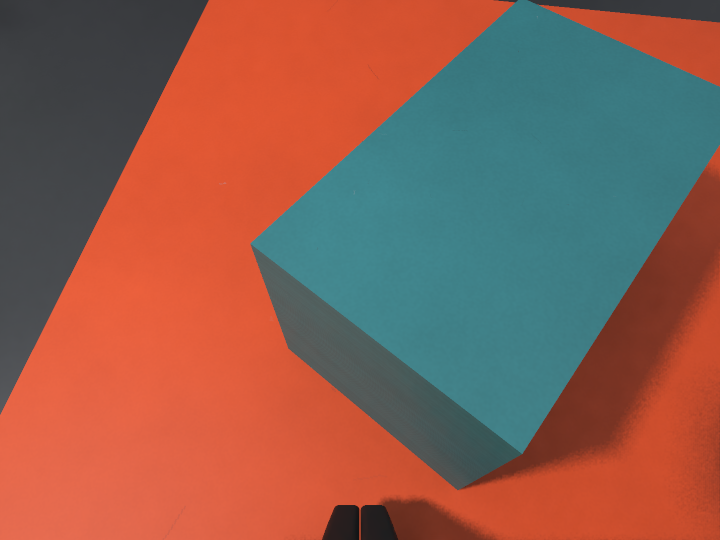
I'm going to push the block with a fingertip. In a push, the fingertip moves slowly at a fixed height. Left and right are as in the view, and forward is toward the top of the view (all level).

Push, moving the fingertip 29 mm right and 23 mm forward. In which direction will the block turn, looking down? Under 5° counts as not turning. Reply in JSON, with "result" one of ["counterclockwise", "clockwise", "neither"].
{"result": "counterclockwise"}

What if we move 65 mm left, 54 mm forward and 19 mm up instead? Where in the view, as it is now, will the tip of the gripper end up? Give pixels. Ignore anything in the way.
(100, 286)

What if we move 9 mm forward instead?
(360, 488)

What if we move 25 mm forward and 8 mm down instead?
(360, 427)

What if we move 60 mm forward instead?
(359, 295)
